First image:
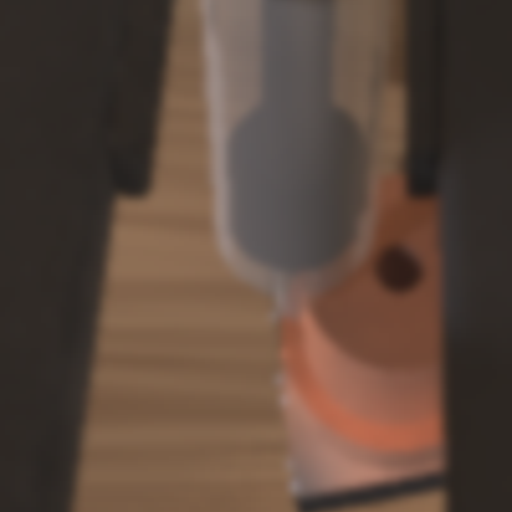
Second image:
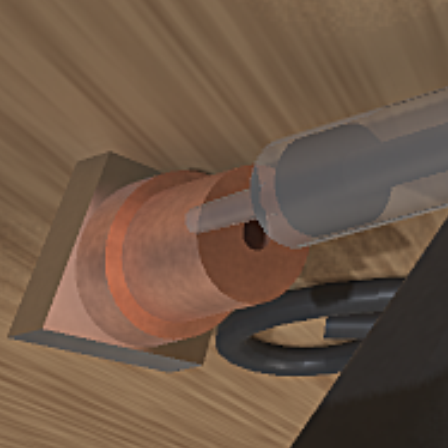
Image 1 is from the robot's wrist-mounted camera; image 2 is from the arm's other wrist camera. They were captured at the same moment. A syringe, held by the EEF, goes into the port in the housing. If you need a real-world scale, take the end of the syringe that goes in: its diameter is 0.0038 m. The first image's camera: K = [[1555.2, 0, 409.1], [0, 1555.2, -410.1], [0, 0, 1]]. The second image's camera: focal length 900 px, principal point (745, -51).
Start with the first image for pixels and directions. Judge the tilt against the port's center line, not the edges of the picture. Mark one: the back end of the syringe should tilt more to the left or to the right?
left
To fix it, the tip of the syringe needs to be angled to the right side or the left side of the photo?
It needs to be angled to the right side.
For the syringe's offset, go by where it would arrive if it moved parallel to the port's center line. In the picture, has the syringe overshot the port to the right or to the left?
It has overshot to the left.
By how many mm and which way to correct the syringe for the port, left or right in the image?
8.8 mm right
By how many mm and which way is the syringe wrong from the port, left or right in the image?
8.8 mm left
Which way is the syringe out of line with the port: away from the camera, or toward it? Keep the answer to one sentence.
It is out of line toward the camera.
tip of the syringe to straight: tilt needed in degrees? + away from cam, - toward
+2°
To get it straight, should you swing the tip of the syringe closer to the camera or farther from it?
farther
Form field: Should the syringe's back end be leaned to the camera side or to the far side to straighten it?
The back end should be leaned 2° to the camera side.
